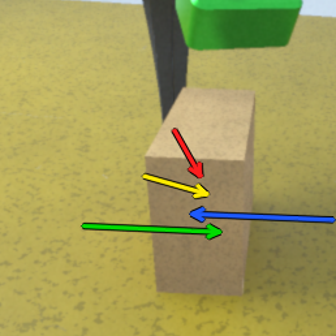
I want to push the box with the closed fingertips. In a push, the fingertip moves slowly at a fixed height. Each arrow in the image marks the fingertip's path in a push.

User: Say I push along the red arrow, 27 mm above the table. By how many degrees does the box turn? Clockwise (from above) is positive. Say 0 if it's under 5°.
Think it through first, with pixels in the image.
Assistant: The push goes from (174, 130) to (200, 175).
In the image, it goes mostly down.
The center of mass is at (210, 182). Projected to the push's height, it's at (210, 193).
The push's line passes through the center of mass.
Pushing down, through the center of mass, slides it with almost no turn.
Answer: 0
